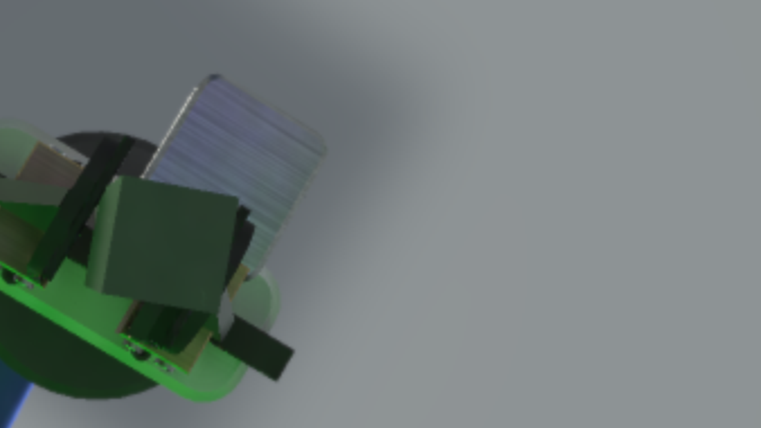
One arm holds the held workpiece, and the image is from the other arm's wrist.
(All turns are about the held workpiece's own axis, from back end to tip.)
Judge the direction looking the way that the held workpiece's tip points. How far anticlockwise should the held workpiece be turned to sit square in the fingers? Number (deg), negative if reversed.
21

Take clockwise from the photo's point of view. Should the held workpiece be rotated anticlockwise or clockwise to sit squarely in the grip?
Clockwise

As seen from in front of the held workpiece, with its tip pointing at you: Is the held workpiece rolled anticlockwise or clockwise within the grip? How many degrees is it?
Anticlockwise, 21°

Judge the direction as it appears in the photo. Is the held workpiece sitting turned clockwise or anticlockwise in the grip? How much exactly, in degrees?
Anticlockwise, 21°
